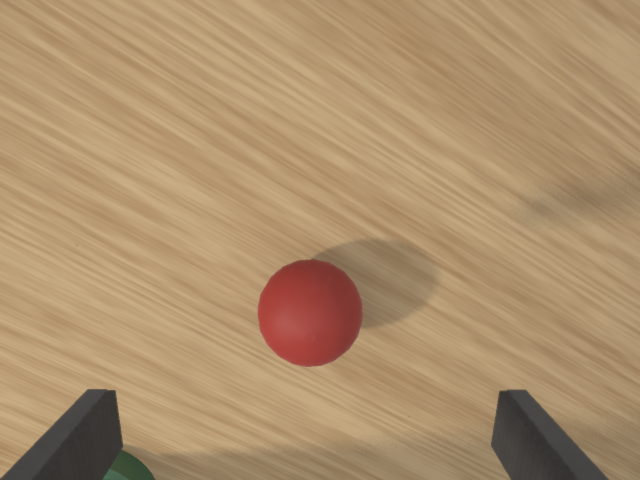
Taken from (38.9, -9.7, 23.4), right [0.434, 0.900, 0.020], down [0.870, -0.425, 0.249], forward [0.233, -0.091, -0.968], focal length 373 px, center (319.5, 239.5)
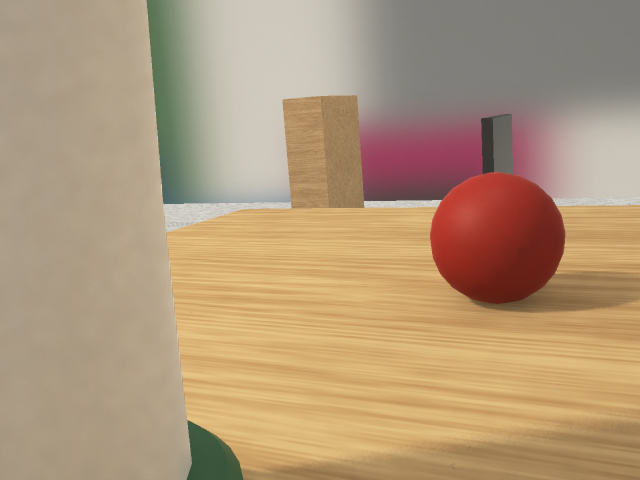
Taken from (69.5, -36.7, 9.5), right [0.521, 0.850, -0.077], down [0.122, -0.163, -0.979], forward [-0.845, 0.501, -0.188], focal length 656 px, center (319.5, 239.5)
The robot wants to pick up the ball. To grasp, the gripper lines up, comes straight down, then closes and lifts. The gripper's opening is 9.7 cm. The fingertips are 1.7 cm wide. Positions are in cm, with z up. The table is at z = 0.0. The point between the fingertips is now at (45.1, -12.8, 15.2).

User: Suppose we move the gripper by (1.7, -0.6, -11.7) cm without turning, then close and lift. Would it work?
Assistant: Yes.

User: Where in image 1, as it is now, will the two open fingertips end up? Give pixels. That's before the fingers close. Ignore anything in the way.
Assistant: (229, 299) and (398, 300)

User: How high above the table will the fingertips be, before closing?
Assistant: 3.5 cm

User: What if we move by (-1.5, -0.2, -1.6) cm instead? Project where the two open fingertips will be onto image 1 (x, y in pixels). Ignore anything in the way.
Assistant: (115, 341) and (446, 342)
